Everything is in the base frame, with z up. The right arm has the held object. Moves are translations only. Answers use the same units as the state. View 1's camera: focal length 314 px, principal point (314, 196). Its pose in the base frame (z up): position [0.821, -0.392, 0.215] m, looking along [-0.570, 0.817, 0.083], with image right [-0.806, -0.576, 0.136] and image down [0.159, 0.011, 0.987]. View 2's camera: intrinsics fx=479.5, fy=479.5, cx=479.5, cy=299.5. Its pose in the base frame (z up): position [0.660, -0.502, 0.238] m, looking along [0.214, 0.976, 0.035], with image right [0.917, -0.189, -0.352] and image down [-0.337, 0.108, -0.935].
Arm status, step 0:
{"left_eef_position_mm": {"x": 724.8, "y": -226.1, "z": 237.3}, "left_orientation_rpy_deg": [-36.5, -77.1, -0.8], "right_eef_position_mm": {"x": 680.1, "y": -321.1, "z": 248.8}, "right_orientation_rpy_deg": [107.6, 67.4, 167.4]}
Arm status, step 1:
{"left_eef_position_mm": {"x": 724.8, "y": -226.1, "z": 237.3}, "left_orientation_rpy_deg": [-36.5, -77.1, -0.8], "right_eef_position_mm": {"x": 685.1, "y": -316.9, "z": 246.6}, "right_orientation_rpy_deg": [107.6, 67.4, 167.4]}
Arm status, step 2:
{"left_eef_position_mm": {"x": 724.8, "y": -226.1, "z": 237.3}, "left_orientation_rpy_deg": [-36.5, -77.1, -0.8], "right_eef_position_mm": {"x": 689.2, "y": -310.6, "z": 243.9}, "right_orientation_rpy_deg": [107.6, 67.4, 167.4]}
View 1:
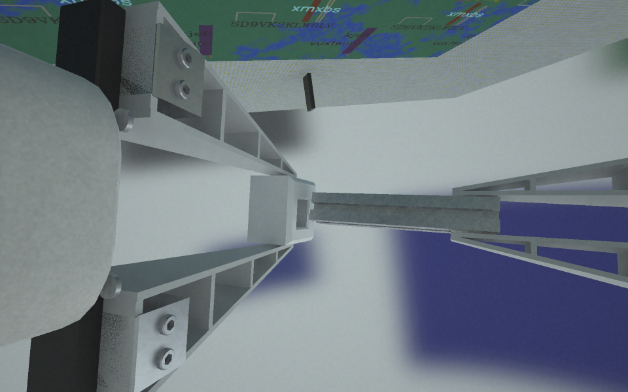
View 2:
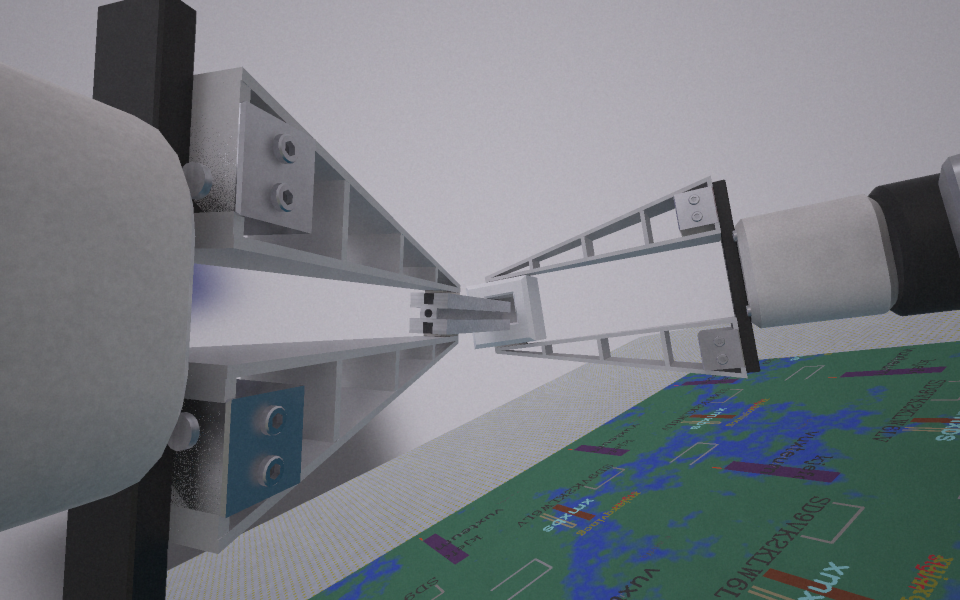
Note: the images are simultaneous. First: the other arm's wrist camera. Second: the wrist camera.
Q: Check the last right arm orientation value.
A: [107.6, 67.4, 167.4]
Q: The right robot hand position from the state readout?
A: {"x": 689.2, "y": -310.6, "z": 243.9}
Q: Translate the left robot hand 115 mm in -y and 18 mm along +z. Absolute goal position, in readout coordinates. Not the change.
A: {"x": 724.8, "y": -341.1, "z": 255.3}
